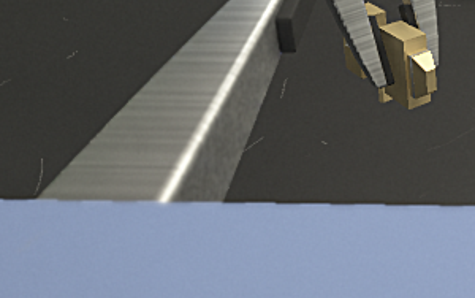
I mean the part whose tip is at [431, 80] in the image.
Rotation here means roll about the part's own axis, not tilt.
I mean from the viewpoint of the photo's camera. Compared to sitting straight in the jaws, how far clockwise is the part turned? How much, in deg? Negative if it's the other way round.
6

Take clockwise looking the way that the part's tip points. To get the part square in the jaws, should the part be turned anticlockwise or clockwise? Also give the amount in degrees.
6 deg clockwise
